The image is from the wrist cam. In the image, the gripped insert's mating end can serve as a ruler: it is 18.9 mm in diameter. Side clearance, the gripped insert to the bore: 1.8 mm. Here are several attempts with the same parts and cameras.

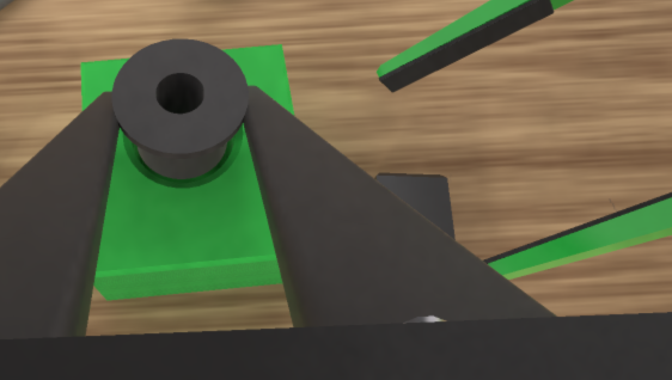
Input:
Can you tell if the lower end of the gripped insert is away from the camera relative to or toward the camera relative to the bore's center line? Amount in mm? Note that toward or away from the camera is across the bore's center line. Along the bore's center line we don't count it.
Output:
3.3 mm toward

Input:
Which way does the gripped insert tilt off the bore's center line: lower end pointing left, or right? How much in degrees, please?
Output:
1° left

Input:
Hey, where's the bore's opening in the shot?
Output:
(182, 130)

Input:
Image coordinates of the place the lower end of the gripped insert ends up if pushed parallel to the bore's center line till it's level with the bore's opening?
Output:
(182, 144)

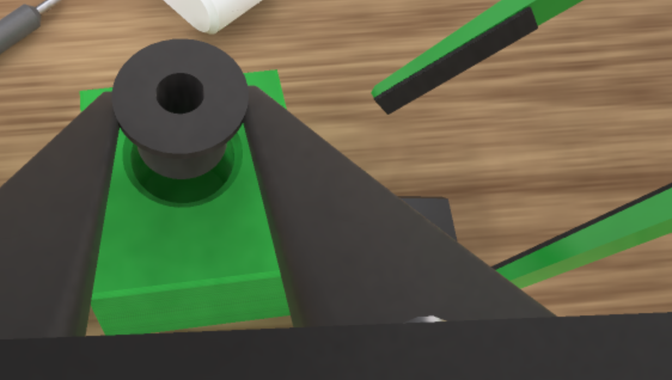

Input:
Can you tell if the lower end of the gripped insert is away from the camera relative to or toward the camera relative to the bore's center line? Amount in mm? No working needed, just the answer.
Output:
0.0 mm

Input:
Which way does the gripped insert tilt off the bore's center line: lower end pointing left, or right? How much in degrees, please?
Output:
0°

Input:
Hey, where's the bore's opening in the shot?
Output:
(182, 151)

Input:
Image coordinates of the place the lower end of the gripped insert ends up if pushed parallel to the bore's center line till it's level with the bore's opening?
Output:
(182, 151)

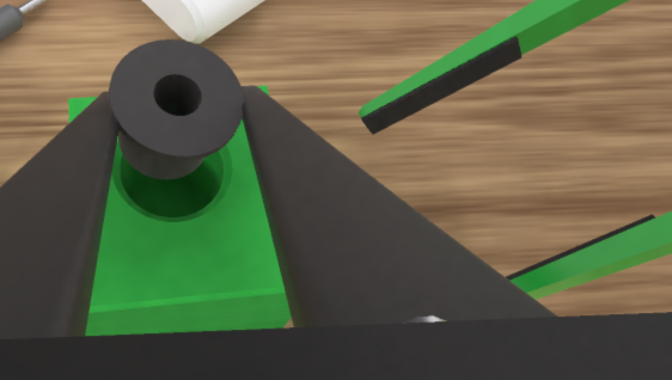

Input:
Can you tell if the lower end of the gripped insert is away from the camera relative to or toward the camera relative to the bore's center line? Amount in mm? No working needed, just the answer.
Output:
2.6 mm away

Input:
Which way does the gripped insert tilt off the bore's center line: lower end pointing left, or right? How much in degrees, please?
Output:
7° left

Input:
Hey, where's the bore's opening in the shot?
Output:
(172, 165)

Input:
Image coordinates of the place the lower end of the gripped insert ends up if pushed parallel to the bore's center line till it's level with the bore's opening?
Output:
(162, 153)

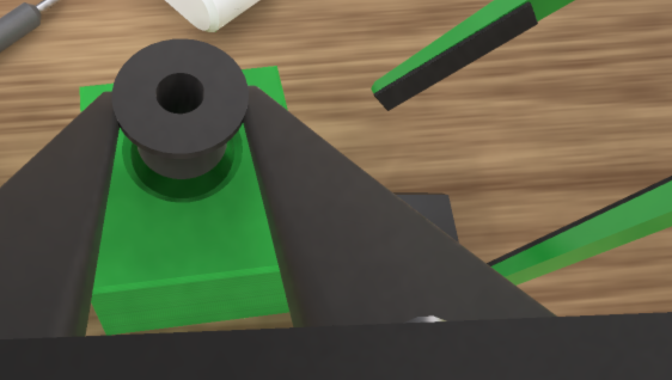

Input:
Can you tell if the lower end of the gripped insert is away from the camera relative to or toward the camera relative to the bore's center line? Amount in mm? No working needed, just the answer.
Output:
0.8 mm toward

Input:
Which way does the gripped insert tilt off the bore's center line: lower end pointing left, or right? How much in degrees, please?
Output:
0°

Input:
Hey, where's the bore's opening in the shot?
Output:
(182, 147)

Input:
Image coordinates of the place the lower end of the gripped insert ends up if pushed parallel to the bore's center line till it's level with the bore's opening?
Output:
(182, 150)

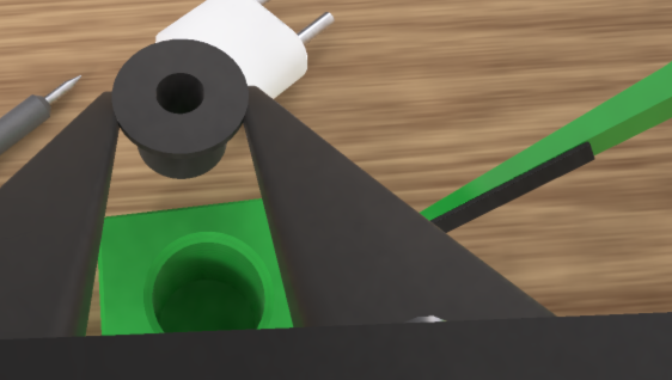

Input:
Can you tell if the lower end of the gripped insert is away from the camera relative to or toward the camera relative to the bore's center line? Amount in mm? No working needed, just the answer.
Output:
29.0 mm away

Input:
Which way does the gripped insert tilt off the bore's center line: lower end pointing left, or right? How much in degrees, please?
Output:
0°

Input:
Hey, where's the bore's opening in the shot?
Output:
(208, 293)

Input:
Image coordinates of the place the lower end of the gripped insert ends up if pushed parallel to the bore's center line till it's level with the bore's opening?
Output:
(182, 163)

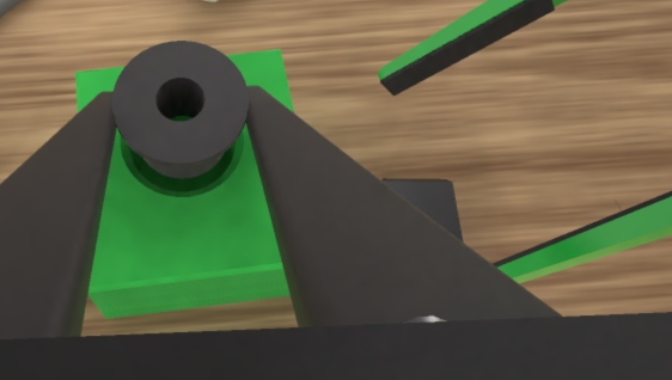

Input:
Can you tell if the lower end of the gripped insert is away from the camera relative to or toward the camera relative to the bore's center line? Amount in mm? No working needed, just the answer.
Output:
0.4 mm away

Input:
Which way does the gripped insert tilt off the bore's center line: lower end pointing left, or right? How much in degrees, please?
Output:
0°

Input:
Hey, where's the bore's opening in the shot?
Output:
(181, 137)

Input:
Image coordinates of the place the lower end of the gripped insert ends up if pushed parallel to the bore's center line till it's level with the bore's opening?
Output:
(182, 136)

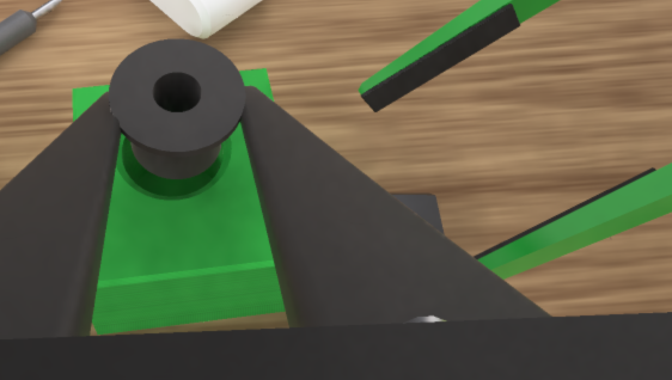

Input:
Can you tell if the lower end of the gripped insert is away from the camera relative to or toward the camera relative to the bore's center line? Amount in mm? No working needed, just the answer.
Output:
2.5 mm toward

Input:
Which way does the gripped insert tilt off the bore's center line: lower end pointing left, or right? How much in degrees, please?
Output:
2° left

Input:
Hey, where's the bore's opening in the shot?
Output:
(172, 146)

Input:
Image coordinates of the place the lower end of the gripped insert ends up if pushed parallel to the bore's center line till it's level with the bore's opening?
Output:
(177, 156)

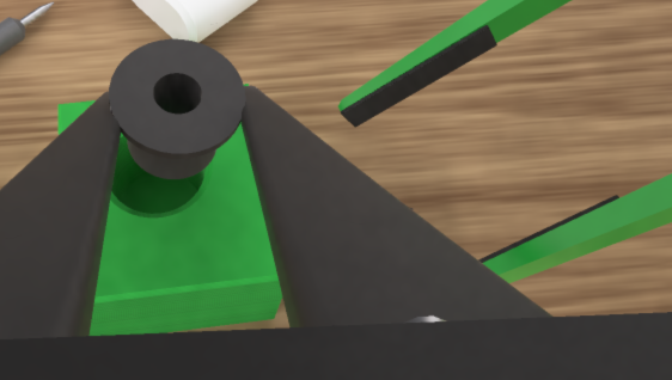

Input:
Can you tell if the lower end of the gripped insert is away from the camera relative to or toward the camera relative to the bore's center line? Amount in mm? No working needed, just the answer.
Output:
0.9 mm toward

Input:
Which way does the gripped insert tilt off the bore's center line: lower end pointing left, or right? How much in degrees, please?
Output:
5° left

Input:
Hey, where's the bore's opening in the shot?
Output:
(155, 163)

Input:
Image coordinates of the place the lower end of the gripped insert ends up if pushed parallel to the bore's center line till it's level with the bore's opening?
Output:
(174, 165)
